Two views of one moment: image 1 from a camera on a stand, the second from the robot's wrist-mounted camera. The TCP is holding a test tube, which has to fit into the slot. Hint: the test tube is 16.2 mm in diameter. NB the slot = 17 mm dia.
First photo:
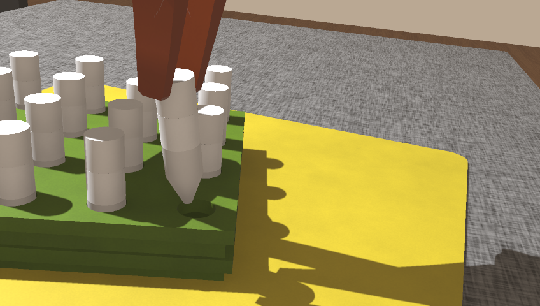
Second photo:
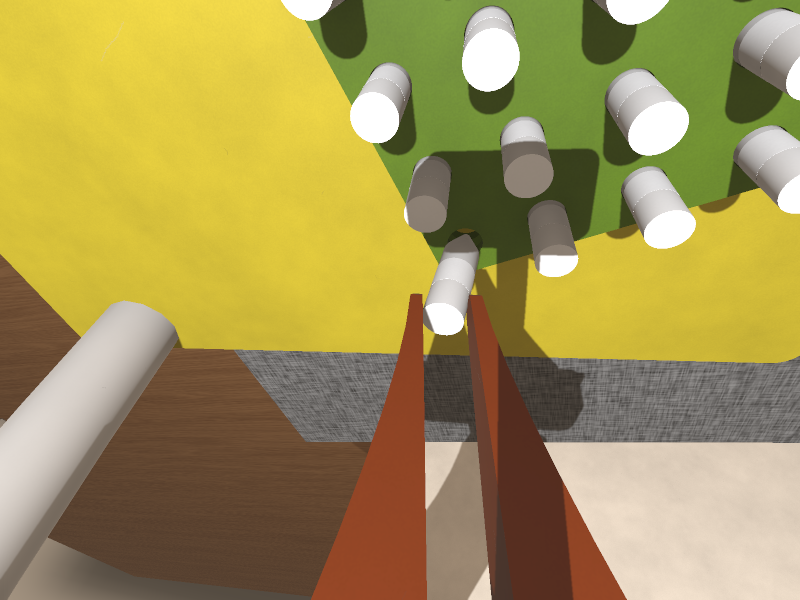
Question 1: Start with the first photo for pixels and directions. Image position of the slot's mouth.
(196,208)
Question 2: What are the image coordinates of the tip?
(187,201)
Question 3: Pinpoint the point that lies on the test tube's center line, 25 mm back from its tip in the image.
(182,151)
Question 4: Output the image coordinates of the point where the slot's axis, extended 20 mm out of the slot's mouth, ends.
(197,167)
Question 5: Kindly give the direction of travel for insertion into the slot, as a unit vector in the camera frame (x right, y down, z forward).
[-0.08, 0.92, 0.39]
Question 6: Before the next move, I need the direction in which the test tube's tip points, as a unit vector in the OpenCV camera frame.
[0.02, 0.88, 0.48]
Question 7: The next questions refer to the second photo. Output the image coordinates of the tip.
(465,237)
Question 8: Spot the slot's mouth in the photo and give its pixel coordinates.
(465,243)
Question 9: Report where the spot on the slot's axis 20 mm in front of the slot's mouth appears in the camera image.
(463,269)
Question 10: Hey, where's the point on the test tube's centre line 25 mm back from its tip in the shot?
(457,267)
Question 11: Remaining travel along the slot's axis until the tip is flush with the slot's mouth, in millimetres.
2.0 mm
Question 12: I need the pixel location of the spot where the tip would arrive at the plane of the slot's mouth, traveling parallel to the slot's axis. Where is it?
(466,235)
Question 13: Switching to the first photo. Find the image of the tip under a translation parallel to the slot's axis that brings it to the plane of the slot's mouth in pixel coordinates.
(187,205)
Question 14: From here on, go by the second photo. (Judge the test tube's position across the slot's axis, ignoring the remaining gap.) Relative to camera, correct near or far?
Far
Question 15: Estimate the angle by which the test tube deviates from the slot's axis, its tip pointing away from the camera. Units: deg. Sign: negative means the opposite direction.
3
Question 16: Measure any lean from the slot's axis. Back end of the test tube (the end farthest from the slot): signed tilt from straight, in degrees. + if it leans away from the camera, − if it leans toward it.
-3°
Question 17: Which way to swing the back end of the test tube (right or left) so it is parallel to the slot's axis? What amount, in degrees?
7 deg right
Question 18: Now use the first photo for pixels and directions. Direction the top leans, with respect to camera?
Toward the camera.
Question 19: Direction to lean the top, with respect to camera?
Away from the camera.
